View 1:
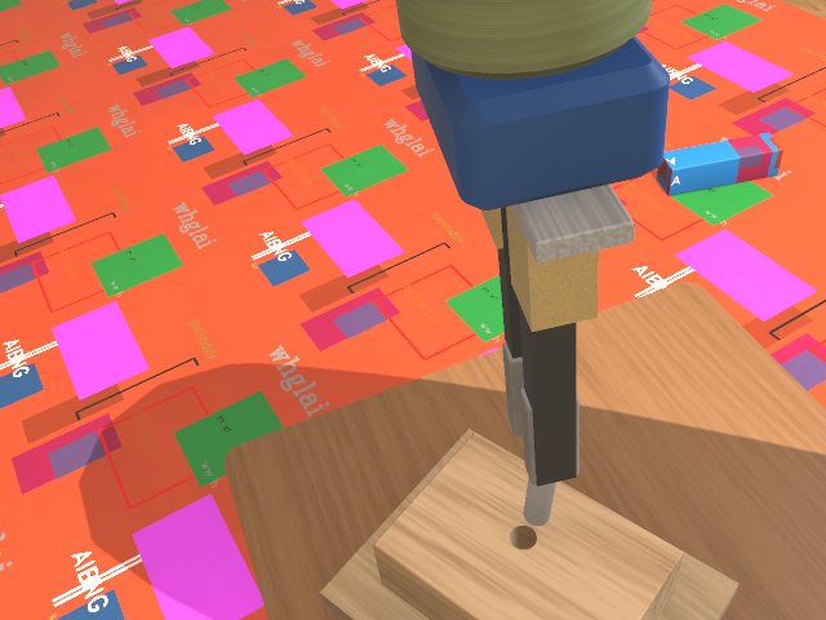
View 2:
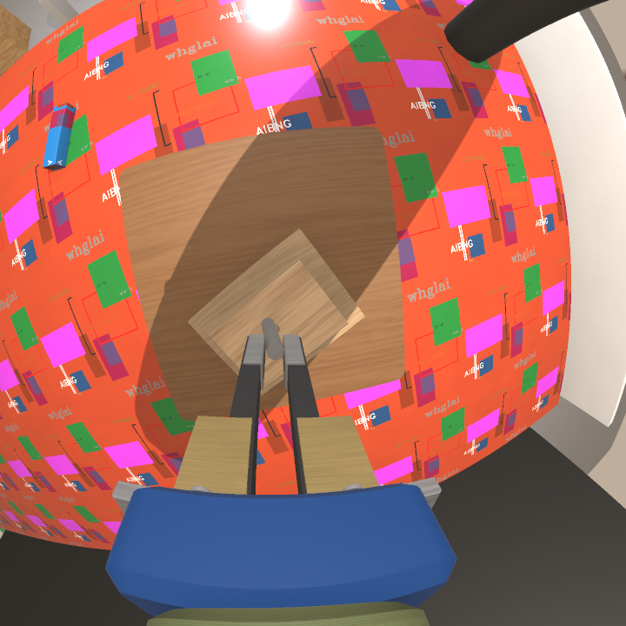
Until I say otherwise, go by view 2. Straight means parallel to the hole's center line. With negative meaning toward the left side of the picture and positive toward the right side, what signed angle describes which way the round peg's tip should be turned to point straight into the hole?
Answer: +4°
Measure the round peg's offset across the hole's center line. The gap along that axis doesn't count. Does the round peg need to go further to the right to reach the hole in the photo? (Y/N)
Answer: Y
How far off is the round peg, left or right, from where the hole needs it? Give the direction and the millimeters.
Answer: 4.1 mm left
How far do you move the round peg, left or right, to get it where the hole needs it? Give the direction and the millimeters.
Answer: 4.1 mm right
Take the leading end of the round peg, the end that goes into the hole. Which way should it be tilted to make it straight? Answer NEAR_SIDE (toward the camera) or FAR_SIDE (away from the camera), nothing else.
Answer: NEAR_SIDE
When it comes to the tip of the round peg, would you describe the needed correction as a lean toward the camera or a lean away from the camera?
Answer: Toward
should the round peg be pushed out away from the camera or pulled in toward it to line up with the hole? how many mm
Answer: pushed out away from the camera, 6.9 mm
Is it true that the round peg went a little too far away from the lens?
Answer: No
